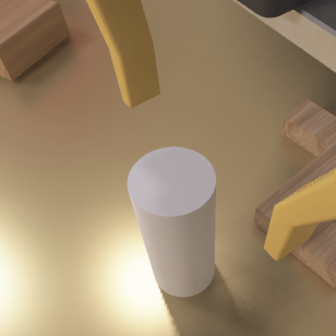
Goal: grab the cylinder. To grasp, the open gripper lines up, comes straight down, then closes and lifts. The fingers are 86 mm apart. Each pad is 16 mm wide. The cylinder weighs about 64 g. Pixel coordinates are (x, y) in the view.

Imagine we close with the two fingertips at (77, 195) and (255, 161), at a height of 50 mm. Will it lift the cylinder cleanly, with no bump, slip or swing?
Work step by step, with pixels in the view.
Way in: clear.
The fingers overlap it by 26 mm from their tips.
They meet a corner or a slope.
That's too steep for friction to hold.
Answer: No
